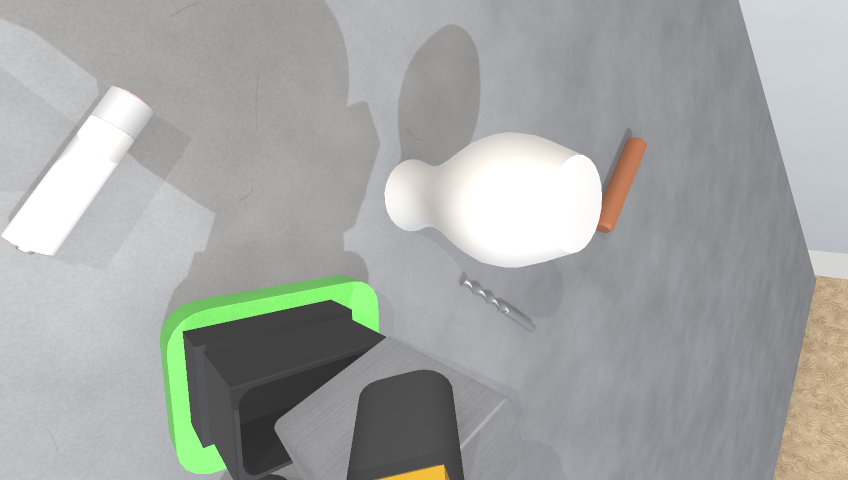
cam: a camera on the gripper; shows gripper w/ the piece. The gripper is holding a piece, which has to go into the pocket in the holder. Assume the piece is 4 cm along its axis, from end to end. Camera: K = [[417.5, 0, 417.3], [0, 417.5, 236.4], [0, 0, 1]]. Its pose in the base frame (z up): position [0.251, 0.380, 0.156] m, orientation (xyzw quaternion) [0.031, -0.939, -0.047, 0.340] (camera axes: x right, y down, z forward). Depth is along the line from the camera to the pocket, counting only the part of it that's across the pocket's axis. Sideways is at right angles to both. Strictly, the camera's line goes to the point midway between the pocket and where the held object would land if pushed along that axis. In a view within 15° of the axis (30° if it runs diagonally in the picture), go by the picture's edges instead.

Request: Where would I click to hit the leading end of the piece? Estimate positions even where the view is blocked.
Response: x=348, y=400
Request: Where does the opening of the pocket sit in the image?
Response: x=322, y=405
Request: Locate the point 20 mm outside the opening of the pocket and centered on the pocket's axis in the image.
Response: x=366, y=445
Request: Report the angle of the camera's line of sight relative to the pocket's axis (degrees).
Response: 38
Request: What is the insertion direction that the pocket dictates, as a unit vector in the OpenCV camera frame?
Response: [-0.64, -0.11, 0.76]
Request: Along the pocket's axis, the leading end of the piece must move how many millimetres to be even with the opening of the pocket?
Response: 2 mm
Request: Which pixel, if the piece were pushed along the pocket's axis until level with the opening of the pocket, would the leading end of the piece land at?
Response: x=344, y=397
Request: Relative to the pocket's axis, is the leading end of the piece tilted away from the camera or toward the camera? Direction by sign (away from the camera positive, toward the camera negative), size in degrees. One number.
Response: 0
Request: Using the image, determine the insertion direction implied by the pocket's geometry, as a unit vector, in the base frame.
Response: [0.00, 0.00, -1.00]
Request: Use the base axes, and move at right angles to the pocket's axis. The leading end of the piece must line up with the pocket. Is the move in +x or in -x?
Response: +x
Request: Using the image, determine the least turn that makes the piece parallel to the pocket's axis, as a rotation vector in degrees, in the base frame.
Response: [0, 0, 0]
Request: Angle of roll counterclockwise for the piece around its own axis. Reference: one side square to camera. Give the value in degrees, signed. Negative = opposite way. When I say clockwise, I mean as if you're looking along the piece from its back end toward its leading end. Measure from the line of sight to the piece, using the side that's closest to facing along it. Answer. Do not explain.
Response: -19
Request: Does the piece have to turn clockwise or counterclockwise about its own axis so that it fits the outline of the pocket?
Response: clockwise
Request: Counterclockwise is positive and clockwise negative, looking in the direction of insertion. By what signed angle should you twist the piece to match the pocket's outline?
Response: -21°
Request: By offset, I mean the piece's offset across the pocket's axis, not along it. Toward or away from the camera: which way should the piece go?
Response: Toward the camera
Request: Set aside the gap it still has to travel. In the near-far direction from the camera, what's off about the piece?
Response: It's too far from the camera.
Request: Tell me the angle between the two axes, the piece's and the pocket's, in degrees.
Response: 0
